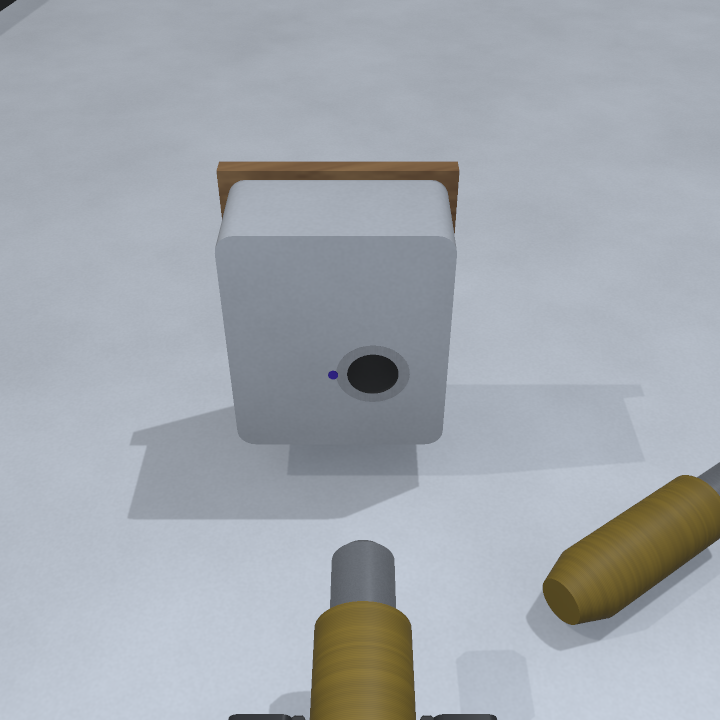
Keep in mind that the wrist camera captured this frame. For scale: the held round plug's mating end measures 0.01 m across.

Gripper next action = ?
Move the held round plug 2.0 mm to the right. Then guide it straight in.
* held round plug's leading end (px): [363, 553]
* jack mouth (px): [372, 374]
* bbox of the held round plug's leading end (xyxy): [341, 539, 384, 567]
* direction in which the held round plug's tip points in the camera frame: [0.00, -0.63, 0.78]
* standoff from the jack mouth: 44.8 mm
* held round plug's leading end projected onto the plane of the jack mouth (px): [363, 373]
